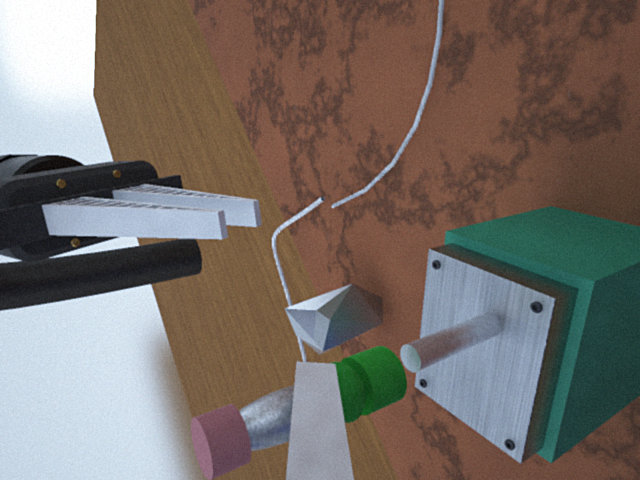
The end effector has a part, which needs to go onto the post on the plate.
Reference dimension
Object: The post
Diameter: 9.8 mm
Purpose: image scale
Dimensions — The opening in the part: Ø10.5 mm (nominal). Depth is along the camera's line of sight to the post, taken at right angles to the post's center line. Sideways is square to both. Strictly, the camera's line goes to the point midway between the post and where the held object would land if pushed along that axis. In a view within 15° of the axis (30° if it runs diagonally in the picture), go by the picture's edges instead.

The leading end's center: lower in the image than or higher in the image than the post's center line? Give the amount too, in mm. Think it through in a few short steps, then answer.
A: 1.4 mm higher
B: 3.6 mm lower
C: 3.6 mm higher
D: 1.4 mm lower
Leading end at (387, 373), post at (410, 358)
Gap along the axis ≈ 10.1 mm
Pushed straight on, it lands at (409, 363)
Its miss has a component of 4.4 px down in the image
Scale that way ≈ 3.04 px/mm
Offset = 4.4 / 3.04 = 1.4 mm
Answer: D
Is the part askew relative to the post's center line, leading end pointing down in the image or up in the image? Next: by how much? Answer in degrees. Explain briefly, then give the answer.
Leading end at (387, 373)
50 mm back along its center line: (252, 427)
If it were straight, that would be at (253, 431)
The difference has a component of 3.9 px up in the image
At about 3.8 px/mm, that's 3.9 / 3.8 = 1.0 mm
Its rear end leans asin(1.0 / 50) = 1° that way, so its leading end points down in the image
Answer: 1° down
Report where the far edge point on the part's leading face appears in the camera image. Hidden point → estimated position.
(373, 379)
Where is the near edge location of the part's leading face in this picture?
(403, 366)
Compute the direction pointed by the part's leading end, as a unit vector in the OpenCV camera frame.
[0.84, -0.15, 0.53]
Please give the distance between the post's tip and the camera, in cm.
16.7 cm
